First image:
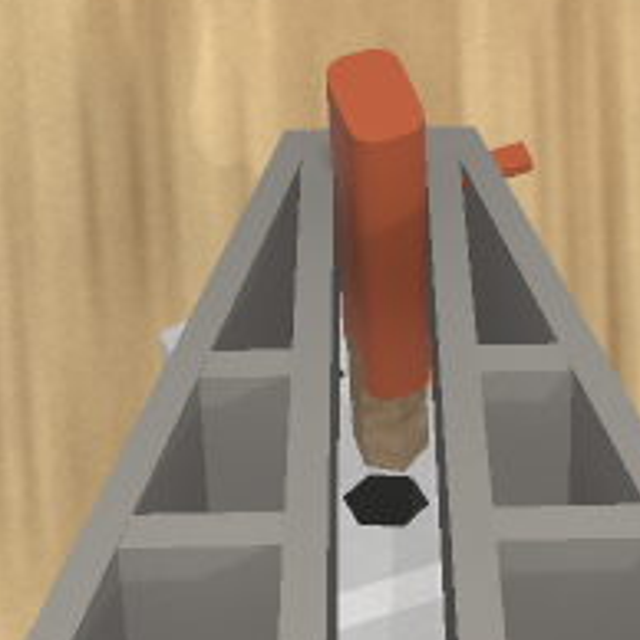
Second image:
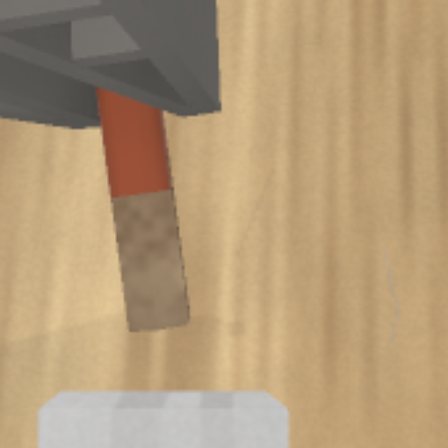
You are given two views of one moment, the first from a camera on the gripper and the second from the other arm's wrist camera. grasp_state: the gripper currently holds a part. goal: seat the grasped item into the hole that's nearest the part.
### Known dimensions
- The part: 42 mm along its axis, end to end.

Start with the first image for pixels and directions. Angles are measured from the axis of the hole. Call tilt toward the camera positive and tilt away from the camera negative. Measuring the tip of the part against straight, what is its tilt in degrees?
-19°

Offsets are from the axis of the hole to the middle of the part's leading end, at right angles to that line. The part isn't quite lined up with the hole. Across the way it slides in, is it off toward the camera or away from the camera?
toward

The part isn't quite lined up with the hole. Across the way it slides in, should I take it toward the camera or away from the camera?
away
